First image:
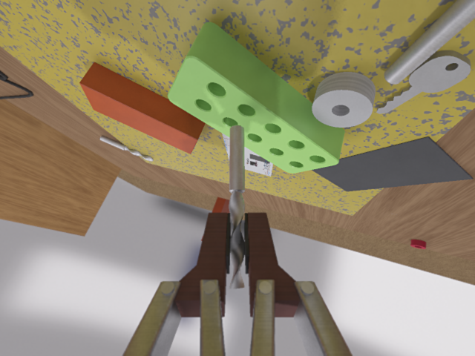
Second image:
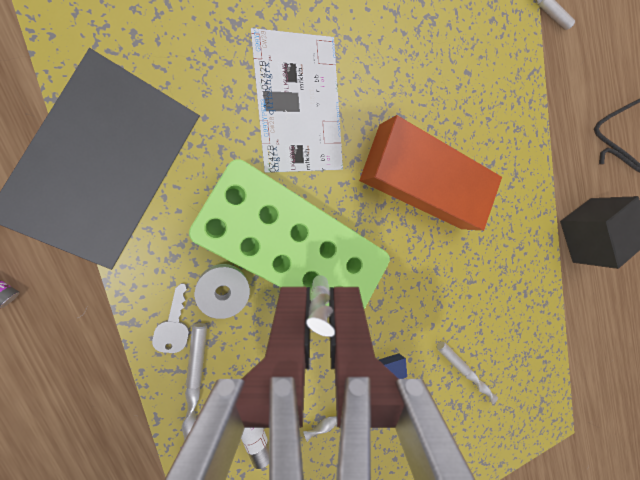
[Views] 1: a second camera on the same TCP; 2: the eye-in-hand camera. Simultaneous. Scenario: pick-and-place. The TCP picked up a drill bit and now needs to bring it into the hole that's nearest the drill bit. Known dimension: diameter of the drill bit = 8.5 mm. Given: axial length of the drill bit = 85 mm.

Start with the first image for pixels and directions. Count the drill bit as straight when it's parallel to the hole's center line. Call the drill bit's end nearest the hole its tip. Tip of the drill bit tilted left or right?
Left
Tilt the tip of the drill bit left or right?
Right
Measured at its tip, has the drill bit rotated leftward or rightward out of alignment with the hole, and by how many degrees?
Leftward, 19°
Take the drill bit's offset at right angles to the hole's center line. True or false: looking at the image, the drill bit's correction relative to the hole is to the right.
True
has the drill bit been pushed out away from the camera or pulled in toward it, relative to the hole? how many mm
pushed out away from the camera, 1.3 mm
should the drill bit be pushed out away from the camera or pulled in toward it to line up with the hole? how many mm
pulled in toward the camera, 1.3 mm
